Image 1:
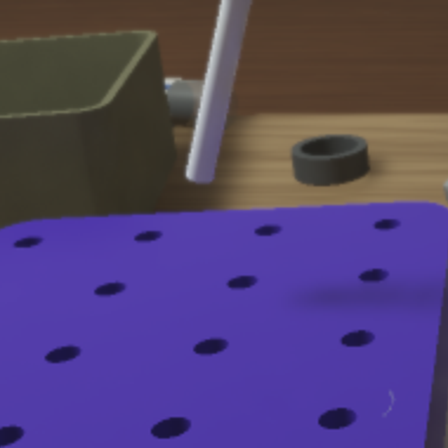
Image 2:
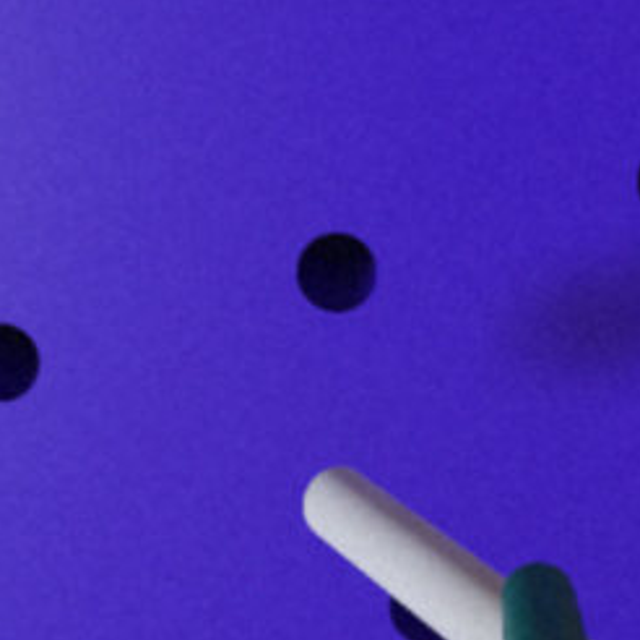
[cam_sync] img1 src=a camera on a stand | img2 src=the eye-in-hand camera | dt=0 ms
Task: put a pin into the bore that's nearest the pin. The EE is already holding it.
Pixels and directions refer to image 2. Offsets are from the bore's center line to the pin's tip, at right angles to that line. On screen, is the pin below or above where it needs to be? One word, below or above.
below
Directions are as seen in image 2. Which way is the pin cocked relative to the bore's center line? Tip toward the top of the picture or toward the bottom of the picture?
down
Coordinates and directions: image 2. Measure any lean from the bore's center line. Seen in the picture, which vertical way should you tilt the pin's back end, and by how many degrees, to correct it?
Down, 2°
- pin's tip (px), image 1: (199, 176)
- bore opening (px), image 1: (242, 282)
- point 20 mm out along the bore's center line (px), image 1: (229, 196)
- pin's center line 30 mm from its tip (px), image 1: (228, 38)
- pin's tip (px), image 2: (338, 502)
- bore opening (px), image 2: (336, 272)
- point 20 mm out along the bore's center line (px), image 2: (338, 335)
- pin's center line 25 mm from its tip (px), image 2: (479, 611)
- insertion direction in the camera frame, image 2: [0.04, -0.06, 1.00]
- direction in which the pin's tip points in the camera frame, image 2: [-0.31, -0.03, 0.95]
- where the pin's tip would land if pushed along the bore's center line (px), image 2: (336, 393)
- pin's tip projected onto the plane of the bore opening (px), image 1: (219, 302)
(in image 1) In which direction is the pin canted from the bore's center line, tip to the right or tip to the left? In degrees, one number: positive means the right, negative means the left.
-18
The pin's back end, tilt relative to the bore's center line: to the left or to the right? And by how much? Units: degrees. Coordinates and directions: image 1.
right, 18°
